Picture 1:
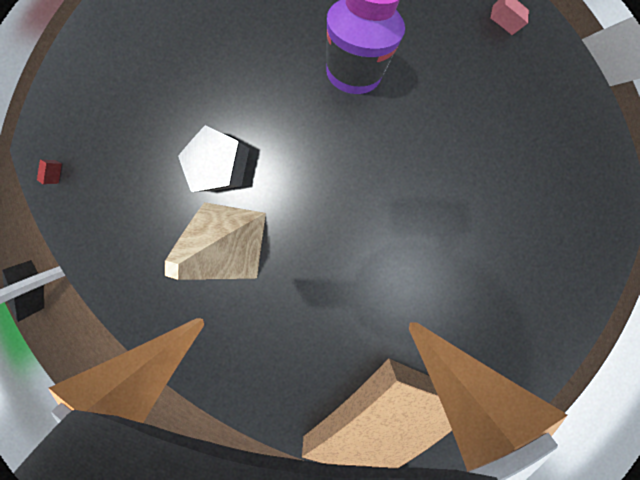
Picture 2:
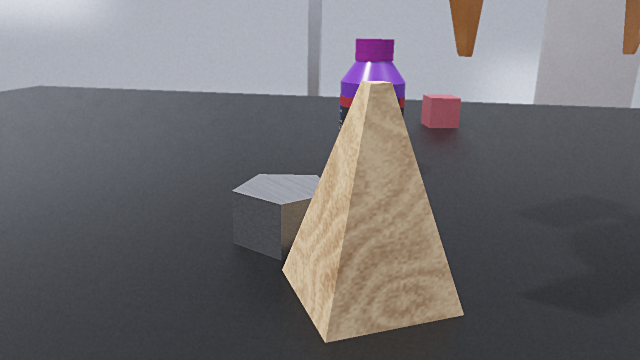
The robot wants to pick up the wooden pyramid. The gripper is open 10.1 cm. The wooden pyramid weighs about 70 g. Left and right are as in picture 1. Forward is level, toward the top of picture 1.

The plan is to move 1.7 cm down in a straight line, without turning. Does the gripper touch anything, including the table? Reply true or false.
false
